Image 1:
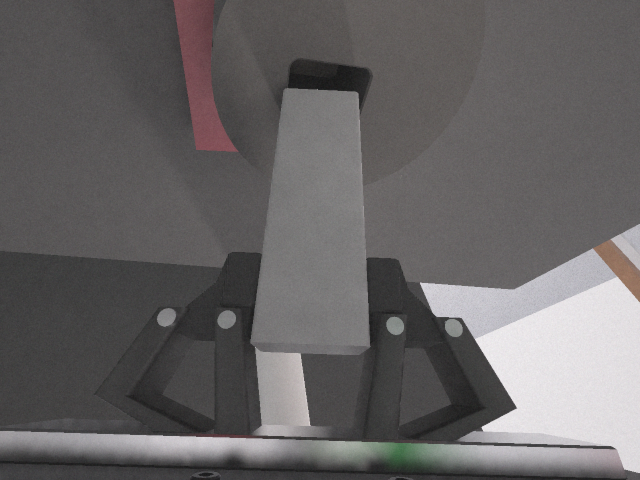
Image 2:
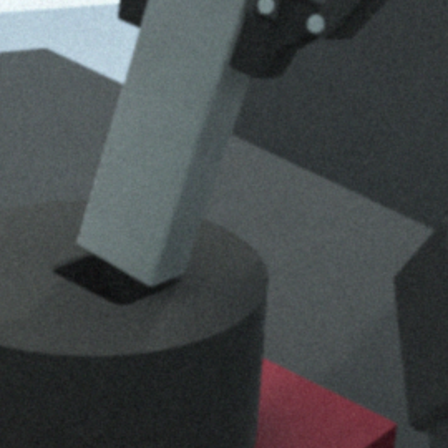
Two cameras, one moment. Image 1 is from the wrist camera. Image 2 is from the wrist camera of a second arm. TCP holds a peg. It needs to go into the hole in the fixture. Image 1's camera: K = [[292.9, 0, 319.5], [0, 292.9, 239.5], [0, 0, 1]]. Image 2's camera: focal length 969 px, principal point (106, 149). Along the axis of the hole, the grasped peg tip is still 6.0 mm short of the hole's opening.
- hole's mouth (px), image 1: (327, 95)
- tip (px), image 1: (320, 112)
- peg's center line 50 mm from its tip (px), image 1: (316, 211)
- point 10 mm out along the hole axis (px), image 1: (332, 108)
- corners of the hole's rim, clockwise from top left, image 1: (291, 59), (373, 70), (355, 124), (284, 119)
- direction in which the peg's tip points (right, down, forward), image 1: [0.03, -0.89, 0.46]
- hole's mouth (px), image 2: (113, 275)
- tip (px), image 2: (130, 257)
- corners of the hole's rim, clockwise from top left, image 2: (48, 268), (105, 247), (179, 281), (122, 306)
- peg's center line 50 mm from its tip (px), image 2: (177, 109)
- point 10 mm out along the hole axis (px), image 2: (113, 245)
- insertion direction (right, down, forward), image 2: [-0.02, 0.95, 0.31]
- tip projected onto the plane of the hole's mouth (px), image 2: (130, 274)
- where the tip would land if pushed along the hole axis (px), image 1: (317, 104)

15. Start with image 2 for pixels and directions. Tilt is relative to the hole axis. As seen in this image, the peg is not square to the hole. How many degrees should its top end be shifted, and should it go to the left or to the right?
15 degrees, to the left

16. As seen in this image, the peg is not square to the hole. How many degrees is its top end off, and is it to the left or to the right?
15 degrees, to the right

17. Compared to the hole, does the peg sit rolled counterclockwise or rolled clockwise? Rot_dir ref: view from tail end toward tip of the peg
counterclockwise

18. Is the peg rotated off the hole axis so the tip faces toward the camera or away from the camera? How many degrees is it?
0°

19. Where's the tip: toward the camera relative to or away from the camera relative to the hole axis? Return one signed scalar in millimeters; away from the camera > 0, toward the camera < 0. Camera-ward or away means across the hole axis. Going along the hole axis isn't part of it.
0.6

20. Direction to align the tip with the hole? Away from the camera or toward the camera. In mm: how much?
toward, 0.6 mm

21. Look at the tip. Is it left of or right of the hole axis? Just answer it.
right

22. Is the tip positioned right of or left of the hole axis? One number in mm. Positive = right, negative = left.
5.4
